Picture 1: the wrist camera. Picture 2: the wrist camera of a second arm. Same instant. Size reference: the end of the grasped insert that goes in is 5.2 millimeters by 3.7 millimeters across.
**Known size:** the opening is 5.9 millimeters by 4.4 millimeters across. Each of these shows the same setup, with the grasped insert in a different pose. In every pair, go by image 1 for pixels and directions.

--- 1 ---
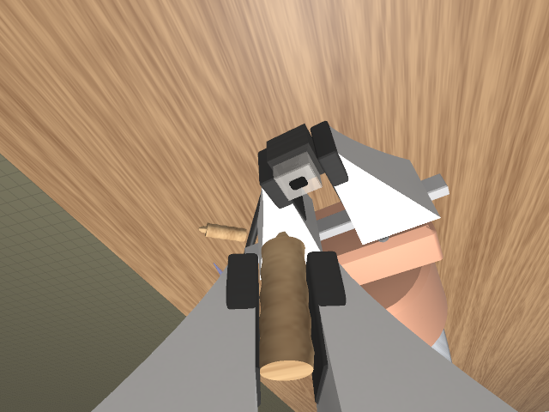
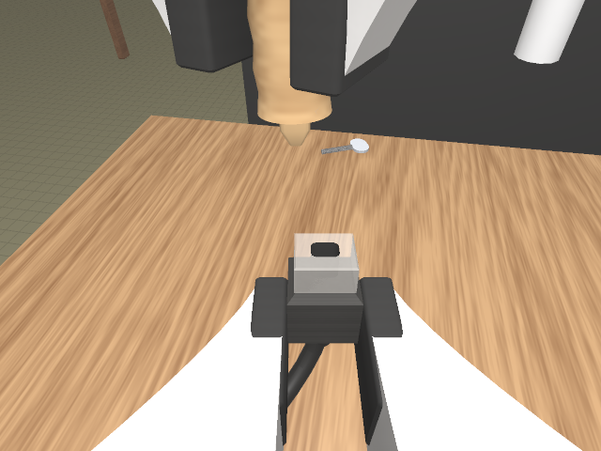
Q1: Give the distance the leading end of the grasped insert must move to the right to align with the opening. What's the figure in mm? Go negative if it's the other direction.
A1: 6.5
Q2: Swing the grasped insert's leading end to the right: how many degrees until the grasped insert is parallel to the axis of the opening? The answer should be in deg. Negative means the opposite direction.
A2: -1.8
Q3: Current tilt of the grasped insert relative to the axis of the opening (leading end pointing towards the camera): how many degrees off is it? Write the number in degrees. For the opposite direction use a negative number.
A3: 0.6
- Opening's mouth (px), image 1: (298, 183)
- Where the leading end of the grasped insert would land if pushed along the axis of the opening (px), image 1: (279, 184)
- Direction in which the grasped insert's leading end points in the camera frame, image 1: [0.00, -0.69, 0.73]
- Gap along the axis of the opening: 22.4 mm

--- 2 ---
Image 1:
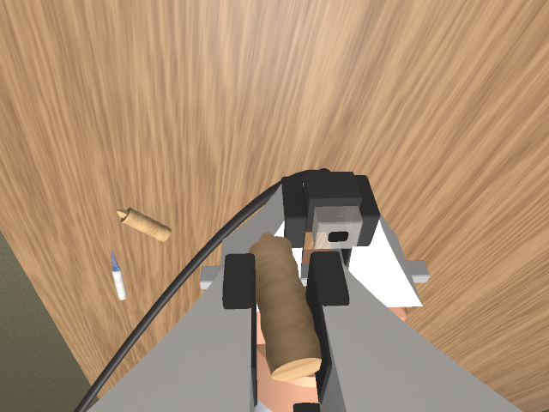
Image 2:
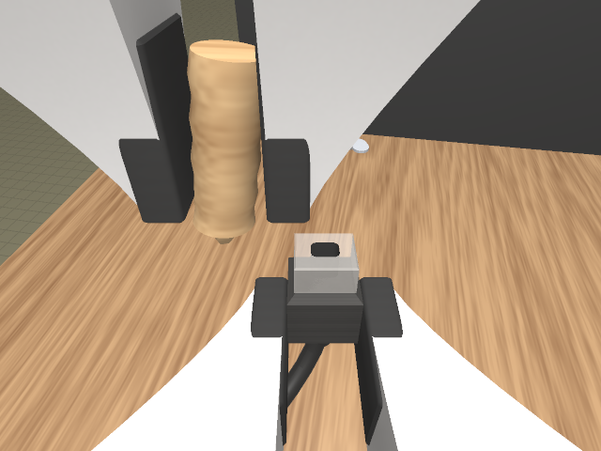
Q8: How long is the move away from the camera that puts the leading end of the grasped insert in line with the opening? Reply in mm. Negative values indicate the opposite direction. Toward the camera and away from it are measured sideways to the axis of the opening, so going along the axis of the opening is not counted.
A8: 5.5
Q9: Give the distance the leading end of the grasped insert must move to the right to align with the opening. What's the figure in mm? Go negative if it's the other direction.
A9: 20.5
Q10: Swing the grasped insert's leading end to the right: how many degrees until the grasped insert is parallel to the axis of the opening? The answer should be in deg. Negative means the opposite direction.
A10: 8.1
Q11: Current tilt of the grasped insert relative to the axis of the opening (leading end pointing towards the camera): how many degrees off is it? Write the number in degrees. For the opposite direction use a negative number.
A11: 3.0
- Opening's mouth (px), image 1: (338, 236)
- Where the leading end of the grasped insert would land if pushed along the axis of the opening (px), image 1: (266, 233)
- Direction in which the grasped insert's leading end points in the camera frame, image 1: [-0.19, -0.68, 0.71]
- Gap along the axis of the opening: 0.3 mm
